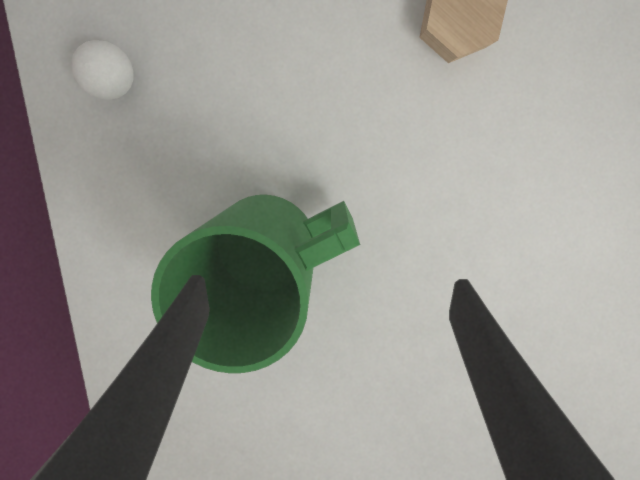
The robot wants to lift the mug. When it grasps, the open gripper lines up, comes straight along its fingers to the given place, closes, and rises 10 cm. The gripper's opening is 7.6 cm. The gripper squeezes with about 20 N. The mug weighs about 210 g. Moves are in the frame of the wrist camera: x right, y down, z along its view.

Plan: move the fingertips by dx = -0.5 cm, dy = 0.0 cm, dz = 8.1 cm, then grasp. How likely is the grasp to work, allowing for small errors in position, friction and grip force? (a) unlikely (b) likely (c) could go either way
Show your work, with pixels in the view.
Open fingertips: (241, 273) and (390, 275)
Their height above the table: 7.0 cm
Way in: clear.
The fingers overlap it by 3.4 cm from their tips.
Width at the pads: 0.6 cm
Once gripped, the pads press on it about 10° from head-on.
Weight: about 210 g
Center of mass: (262, 260)
The pads can hold that.
Answer: b

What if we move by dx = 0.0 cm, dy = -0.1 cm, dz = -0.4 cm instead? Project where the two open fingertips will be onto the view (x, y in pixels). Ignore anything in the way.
(203, 294) and (456, 298)
